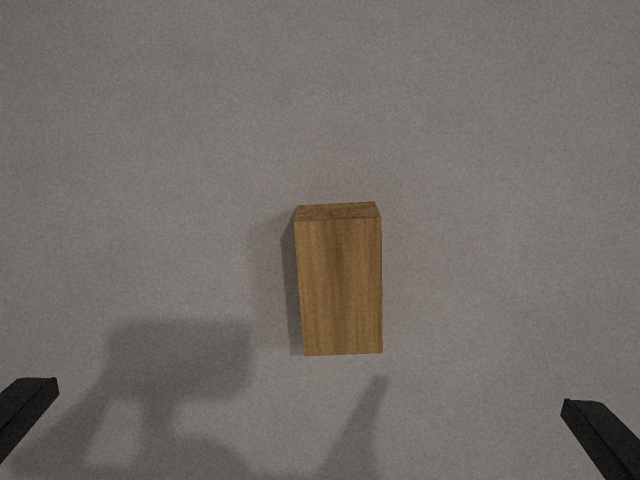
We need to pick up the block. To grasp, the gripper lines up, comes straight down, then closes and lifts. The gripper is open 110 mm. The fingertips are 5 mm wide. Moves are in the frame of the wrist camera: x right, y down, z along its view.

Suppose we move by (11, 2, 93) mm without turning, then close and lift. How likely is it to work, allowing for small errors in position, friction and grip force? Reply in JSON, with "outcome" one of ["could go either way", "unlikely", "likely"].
{"outcome": "likely"}

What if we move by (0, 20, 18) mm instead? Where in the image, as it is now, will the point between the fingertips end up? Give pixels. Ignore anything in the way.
(312, 450)

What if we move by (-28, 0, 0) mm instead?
(182, 396)

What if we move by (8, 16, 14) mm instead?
(344, 441)

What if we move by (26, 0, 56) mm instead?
(388, 339)

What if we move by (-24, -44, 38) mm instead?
(233, 206)

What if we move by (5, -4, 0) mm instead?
(331, 378)

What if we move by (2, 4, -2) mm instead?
(319, 415)

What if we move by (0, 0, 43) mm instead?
(313, 348)
